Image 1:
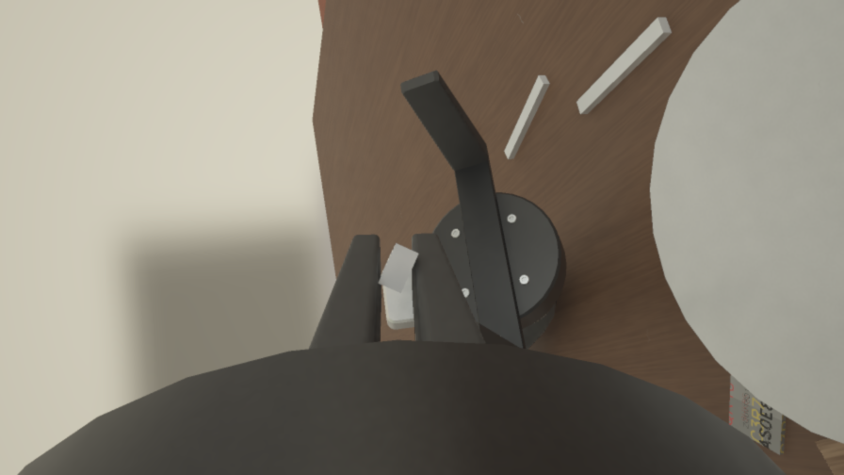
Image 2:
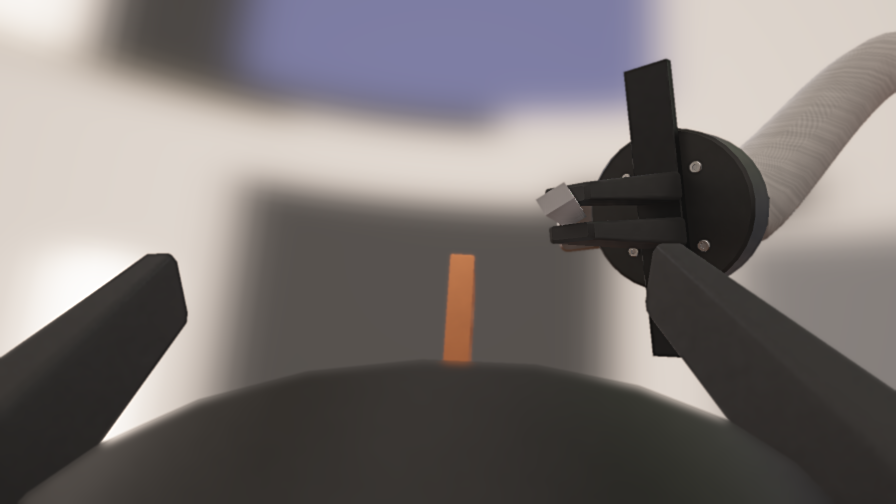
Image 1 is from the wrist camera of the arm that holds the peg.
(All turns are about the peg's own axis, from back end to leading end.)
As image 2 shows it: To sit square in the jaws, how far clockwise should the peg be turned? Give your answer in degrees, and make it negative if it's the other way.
+25

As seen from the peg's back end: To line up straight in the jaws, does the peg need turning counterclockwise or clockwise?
Counterclockwise

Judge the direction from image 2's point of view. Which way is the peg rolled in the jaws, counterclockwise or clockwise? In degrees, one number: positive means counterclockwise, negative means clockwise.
+25

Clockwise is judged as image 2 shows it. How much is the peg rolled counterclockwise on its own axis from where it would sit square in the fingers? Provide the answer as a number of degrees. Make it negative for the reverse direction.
+25
